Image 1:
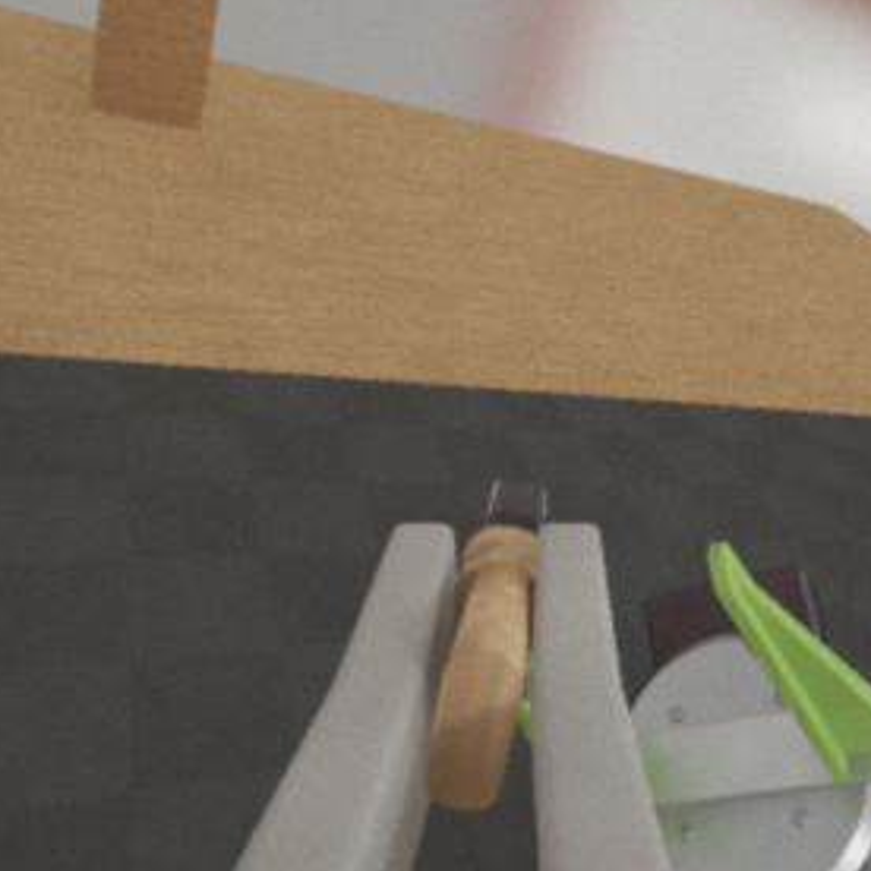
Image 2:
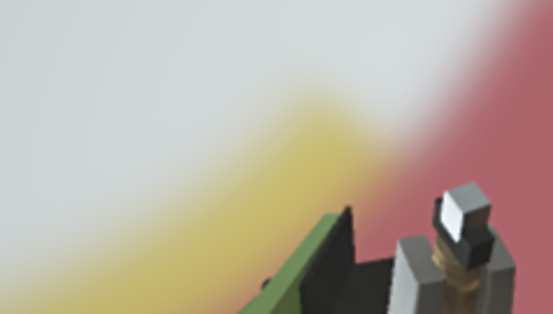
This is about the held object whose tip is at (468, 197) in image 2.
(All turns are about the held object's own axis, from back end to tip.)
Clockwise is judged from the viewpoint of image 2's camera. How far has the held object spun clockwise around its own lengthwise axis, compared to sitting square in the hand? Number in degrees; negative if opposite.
-12.2

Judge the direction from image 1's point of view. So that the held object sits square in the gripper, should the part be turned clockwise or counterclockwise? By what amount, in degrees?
counterclockwise, 12.2°

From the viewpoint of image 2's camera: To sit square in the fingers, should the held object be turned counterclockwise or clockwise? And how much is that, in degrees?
clockwise, 12.2°

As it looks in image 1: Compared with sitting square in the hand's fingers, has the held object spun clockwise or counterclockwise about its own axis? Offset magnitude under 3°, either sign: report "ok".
clockwise
